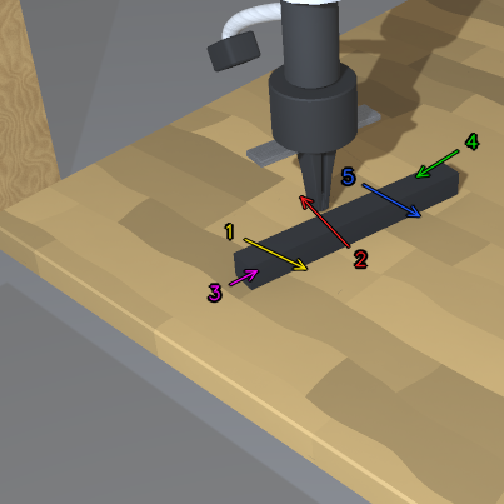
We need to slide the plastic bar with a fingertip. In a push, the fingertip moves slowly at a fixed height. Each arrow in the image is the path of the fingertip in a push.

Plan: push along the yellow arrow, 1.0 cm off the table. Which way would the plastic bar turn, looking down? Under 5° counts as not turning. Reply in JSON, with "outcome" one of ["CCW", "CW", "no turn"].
{"outcome": "CCW"}
